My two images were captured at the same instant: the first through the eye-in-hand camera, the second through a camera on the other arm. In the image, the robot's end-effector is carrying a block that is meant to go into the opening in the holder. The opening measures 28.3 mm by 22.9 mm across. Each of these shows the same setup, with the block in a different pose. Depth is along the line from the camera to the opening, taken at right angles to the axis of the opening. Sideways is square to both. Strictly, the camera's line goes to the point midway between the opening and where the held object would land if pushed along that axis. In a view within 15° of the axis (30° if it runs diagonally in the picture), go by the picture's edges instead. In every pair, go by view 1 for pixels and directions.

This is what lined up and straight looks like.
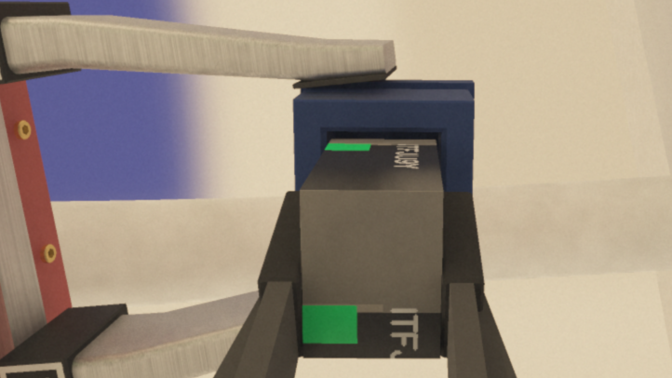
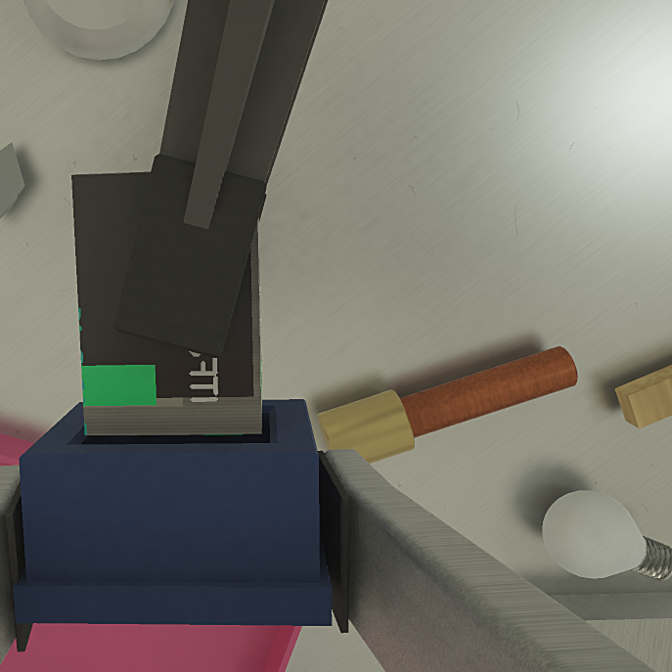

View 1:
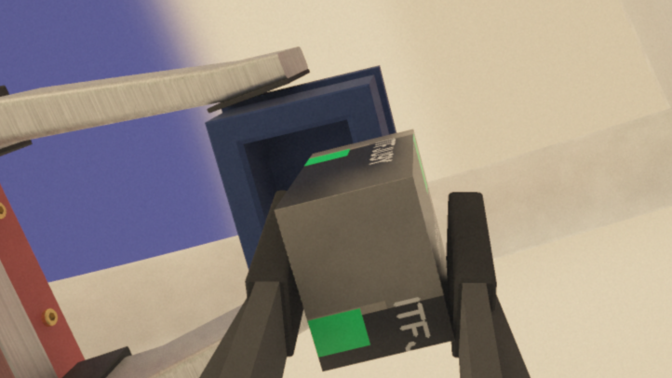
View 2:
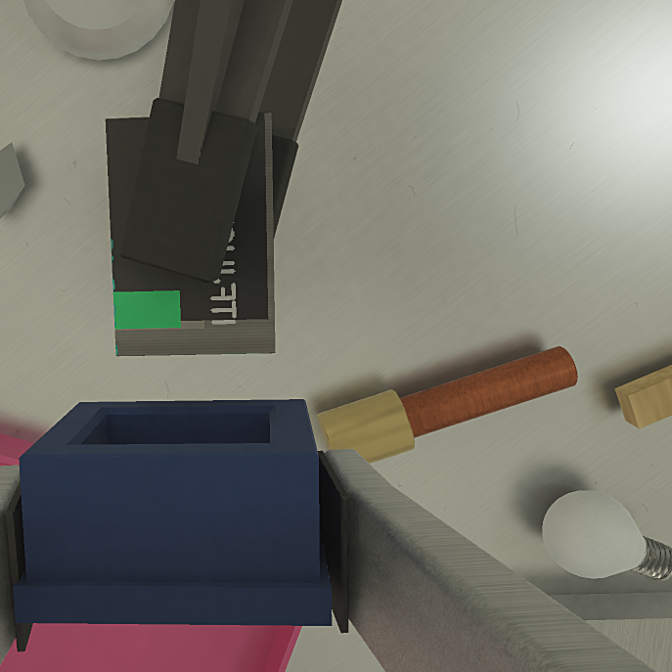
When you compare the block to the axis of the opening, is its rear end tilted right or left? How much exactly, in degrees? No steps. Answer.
0 degrees

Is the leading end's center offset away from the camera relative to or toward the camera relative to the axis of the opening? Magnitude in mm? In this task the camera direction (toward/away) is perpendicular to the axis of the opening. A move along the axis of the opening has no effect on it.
6.6 mm toward

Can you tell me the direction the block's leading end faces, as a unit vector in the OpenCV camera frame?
[-0.01, -0.17, 0.99]

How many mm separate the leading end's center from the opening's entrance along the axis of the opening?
10.2 mm

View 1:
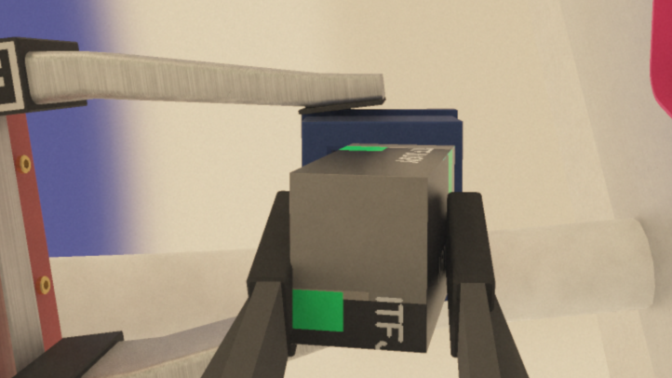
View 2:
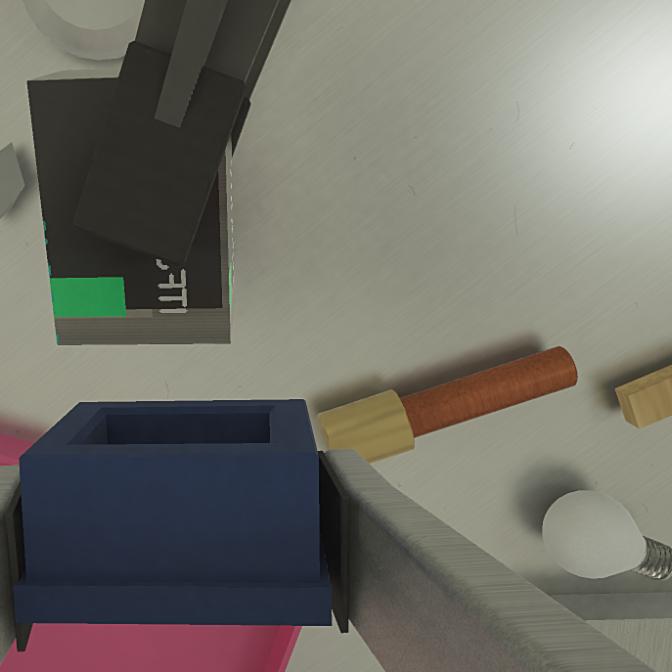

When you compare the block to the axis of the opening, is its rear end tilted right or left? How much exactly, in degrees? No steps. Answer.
14 degrees left

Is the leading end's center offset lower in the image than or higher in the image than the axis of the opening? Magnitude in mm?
4.3 mm higher

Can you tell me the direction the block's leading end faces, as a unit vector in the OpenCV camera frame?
[0.15, -0.08, 0.98]

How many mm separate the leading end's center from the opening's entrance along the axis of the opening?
16.1 mm

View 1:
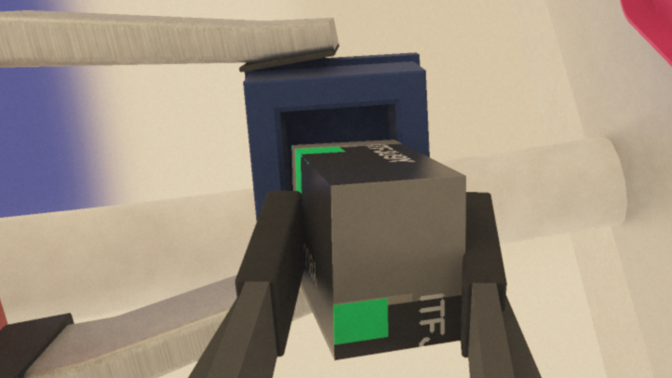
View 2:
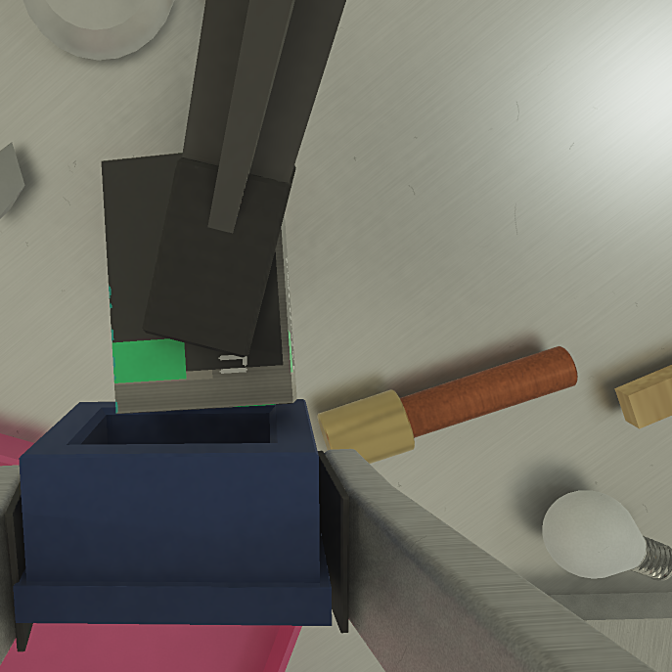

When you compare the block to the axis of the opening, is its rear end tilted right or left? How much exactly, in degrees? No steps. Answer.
11 degrees right

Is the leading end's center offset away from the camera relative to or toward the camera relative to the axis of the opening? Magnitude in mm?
5.2 mm away

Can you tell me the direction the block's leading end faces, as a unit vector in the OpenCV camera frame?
[-0.32, -0.12, 0.94]

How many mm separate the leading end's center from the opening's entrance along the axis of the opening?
2.7 mm

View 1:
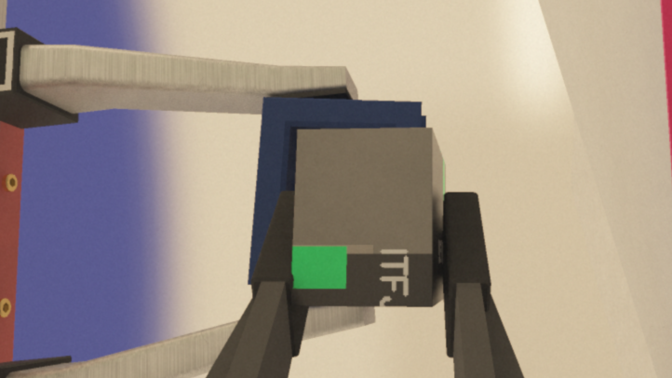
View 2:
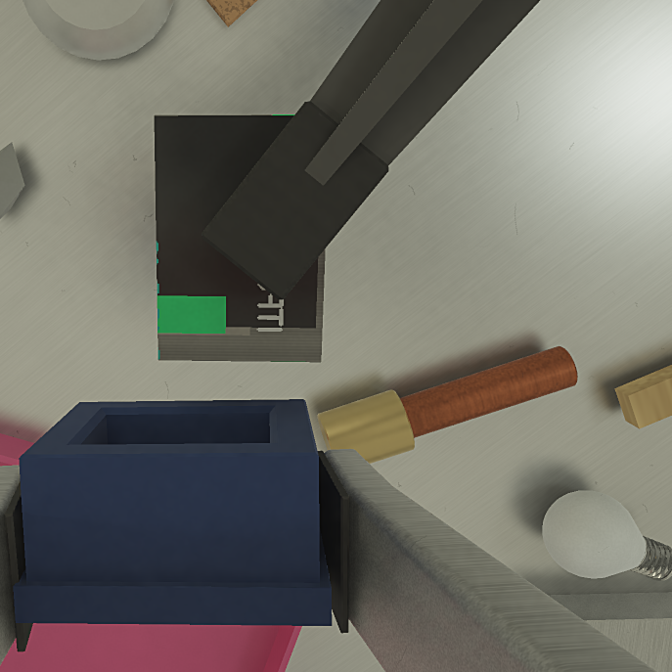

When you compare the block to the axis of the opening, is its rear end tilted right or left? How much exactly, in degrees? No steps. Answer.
6 degrees left

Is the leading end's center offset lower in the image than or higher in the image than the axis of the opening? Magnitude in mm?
9.6 mm lower

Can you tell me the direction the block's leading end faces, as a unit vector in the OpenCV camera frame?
[0.09, 0.21, 0.97]

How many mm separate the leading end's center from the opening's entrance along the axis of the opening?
10.4 mm
